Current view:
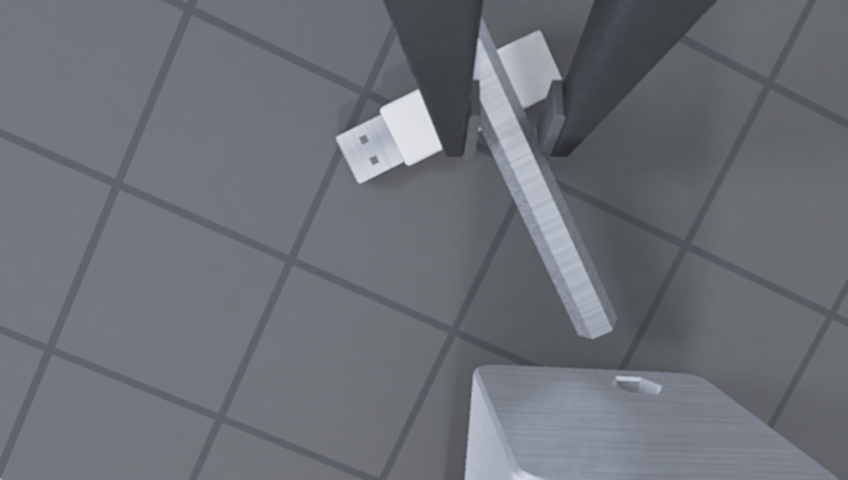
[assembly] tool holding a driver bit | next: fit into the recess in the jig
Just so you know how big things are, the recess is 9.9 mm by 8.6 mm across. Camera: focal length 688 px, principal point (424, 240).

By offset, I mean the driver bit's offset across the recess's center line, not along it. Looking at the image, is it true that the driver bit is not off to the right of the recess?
Yes
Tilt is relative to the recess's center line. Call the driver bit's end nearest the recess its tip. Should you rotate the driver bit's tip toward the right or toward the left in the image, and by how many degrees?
Toward the left, 26.1°
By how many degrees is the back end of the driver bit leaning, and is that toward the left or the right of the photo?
26.1°, toward the left.
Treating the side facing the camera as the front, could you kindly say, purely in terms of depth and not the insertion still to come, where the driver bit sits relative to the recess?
Behind it
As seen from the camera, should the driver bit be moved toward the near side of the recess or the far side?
near
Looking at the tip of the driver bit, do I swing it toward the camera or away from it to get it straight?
Toward
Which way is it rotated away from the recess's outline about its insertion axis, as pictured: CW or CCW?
CW
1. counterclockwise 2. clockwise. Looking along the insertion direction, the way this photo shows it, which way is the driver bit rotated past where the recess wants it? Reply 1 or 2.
2
